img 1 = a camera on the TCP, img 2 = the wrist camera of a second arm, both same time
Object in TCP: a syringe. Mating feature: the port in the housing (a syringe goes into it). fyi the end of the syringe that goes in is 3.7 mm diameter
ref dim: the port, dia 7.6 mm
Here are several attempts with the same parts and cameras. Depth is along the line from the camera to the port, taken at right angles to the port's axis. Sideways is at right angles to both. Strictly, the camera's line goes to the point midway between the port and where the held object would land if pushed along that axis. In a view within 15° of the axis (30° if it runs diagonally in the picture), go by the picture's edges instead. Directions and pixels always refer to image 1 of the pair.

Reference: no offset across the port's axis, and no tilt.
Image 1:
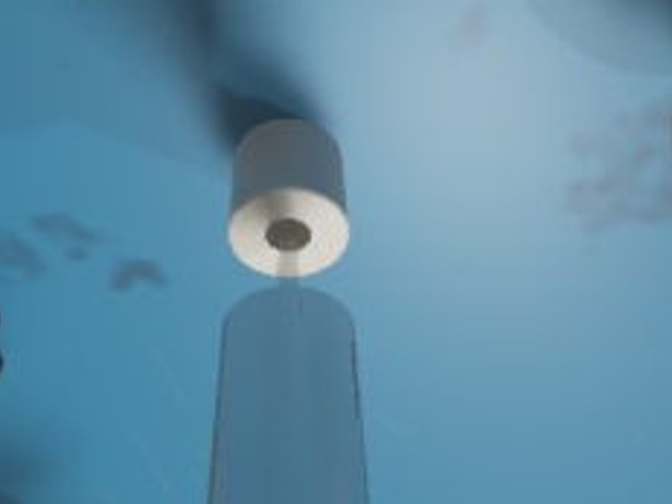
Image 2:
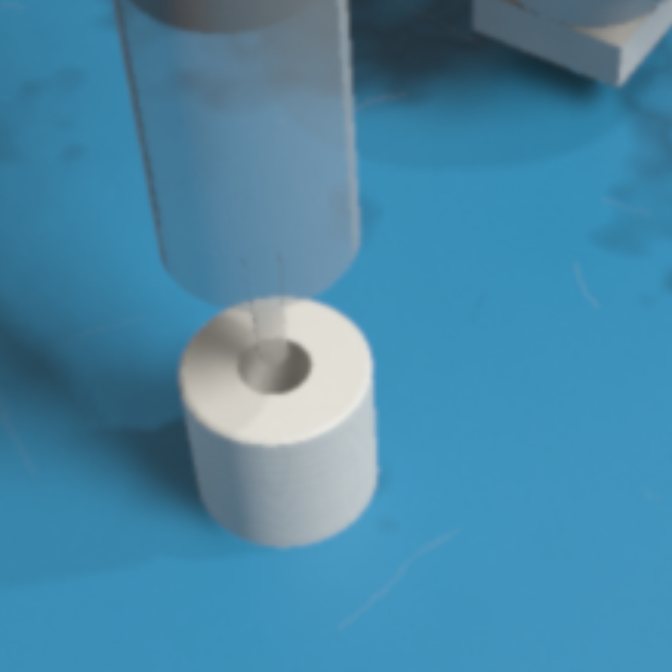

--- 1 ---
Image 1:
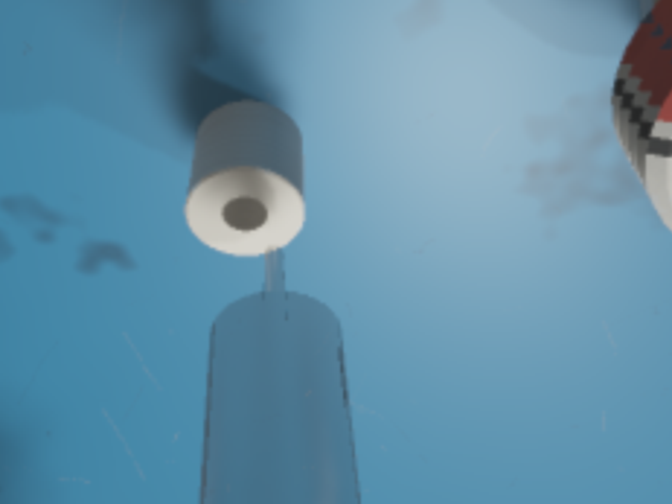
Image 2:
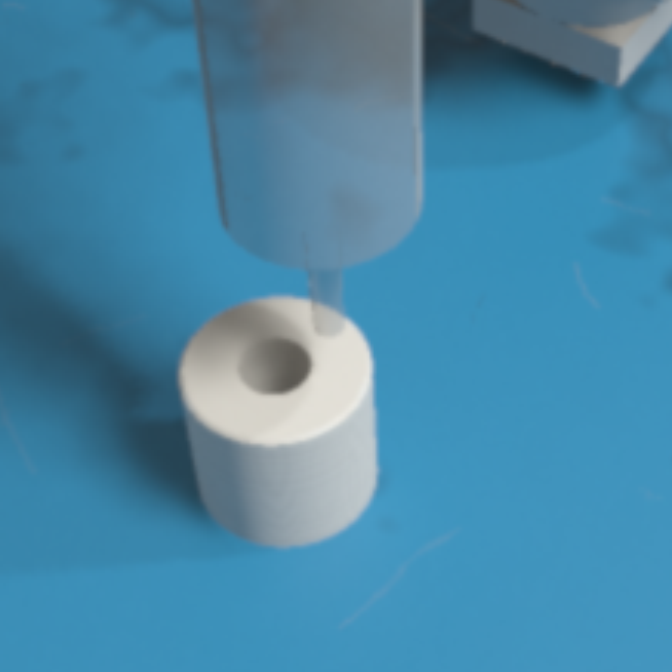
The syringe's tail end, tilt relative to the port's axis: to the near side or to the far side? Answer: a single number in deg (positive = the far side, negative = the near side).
-2
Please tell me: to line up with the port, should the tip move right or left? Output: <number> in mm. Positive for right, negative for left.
-5.0

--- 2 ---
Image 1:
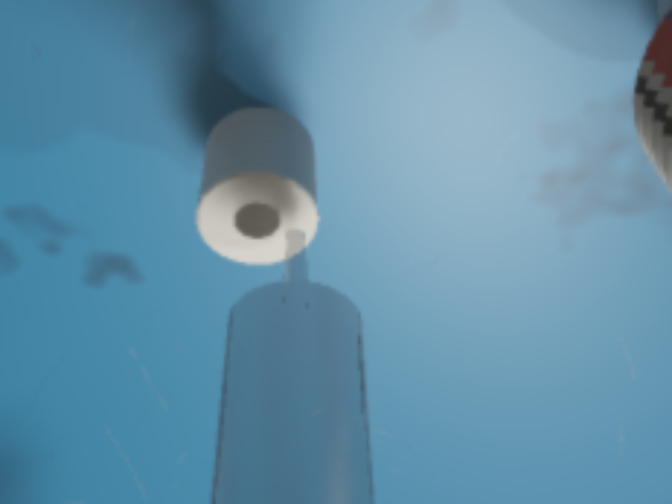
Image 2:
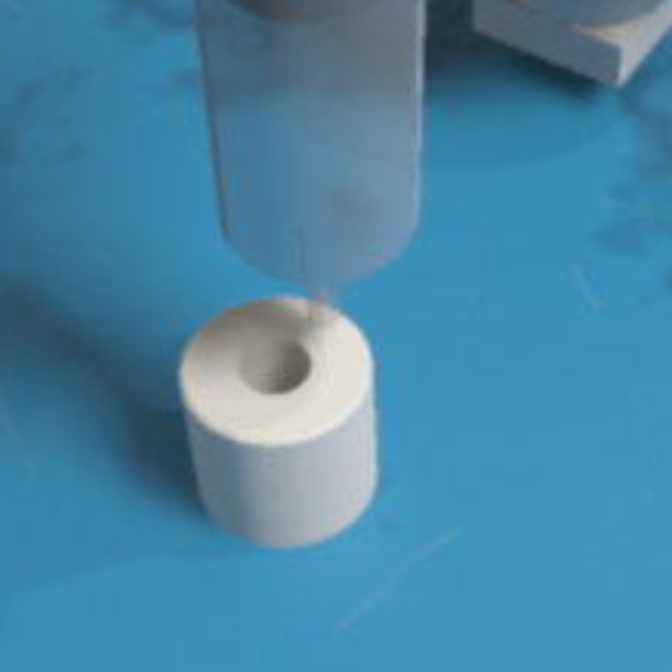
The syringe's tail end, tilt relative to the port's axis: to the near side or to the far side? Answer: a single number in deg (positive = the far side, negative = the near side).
4
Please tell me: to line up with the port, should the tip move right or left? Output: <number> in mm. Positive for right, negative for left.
-6.2

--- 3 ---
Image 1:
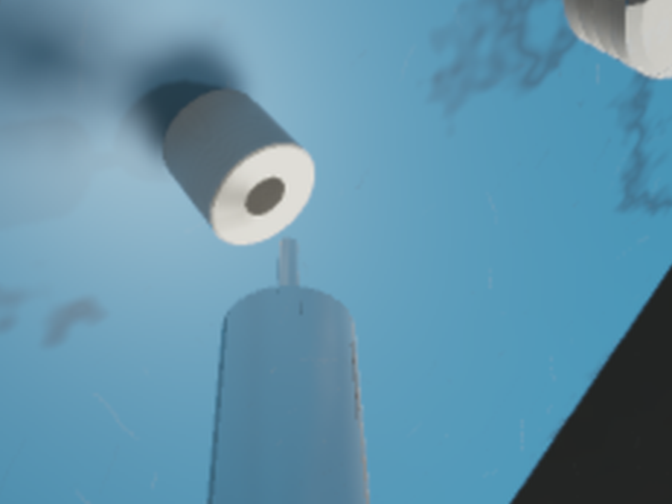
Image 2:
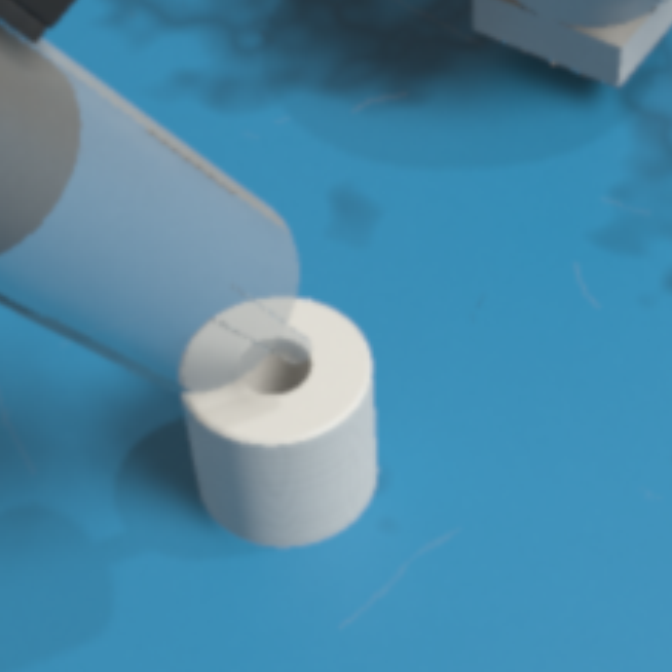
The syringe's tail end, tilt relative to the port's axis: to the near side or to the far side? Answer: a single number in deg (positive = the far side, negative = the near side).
-16

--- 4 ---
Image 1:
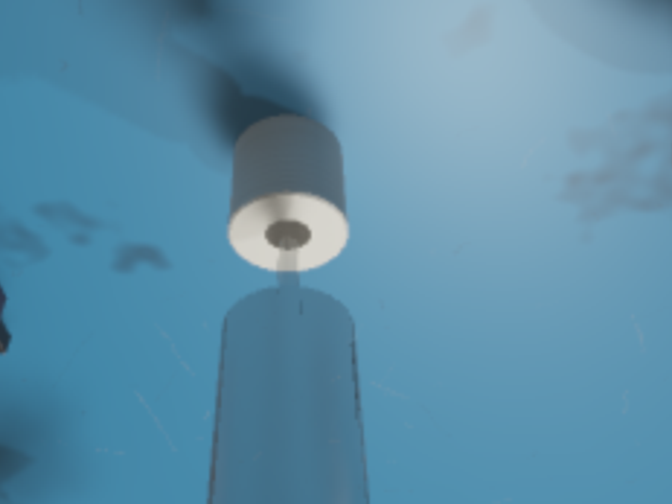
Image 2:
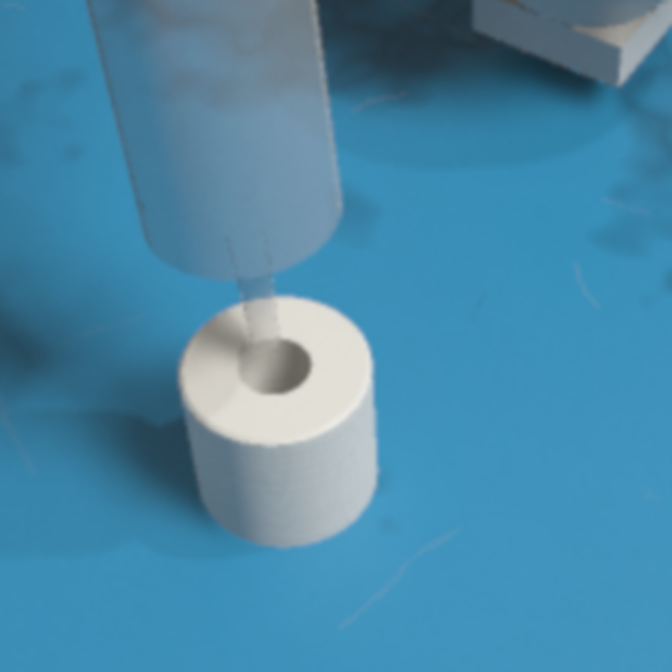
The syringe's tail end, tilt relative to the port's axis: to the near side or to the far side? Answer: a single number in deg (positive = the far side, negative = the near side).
-5
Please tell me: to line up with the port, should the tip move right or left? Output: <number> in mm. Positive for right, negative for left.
-0.1

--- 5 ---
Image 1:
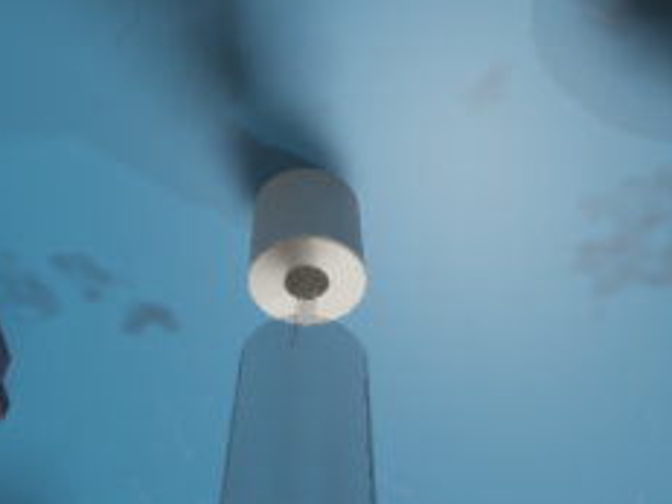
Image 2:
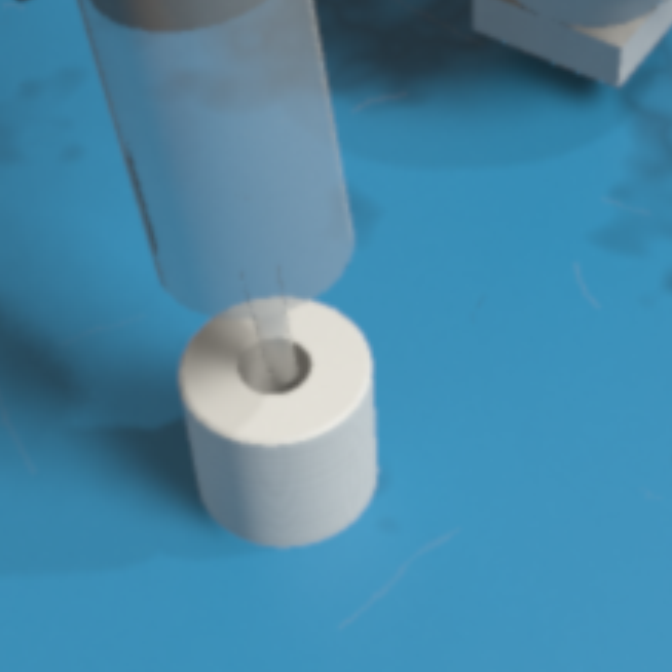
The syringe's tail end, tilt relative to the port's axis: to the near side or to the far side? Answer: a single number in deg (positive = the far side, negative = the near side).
-6
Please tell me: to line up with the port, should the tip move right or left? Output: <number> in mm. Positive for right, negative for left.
0.0
